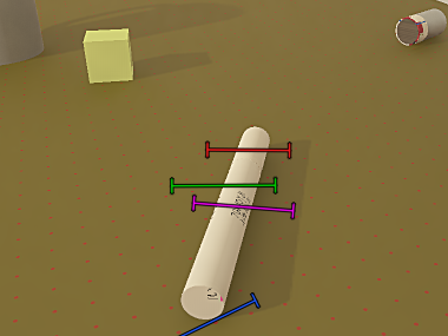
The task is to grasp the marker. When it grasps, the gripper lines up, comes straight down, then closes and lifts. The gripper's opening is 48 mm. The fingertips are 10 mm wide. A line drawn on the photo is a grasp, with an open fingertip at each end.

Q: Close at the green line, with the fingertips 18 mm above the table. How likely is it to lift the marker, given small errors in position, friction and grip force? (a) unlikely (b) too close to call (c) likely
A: a
